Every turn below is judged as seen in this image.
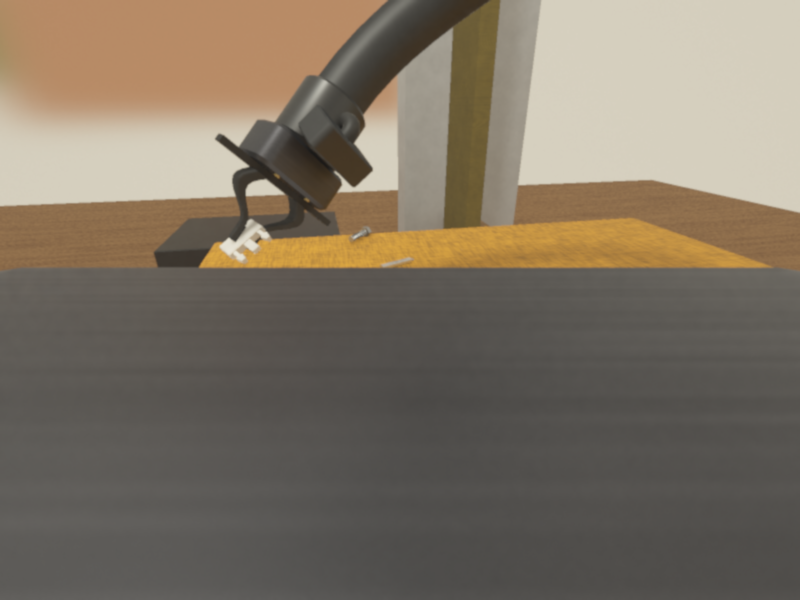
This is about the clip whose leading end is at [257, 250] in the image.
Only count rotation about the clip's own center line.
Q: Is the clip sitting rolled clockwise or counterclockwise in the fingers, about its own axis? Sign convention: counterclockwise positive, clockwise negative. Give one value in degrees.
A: -15.0
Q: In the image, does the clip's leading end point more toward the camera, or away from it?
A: Toward
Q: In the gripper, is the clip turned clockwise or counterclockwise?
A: Clockwise
